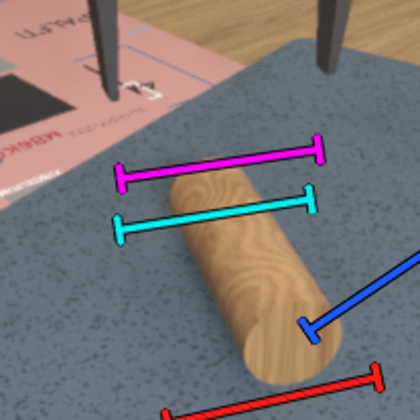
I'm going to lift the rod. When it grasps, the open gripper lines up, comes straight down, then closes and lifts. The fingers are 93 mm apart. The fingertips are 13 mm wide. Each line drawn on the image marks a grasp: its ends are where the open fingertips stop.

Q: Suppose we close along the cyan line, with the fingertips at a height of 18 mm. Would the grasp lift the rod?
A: Yes
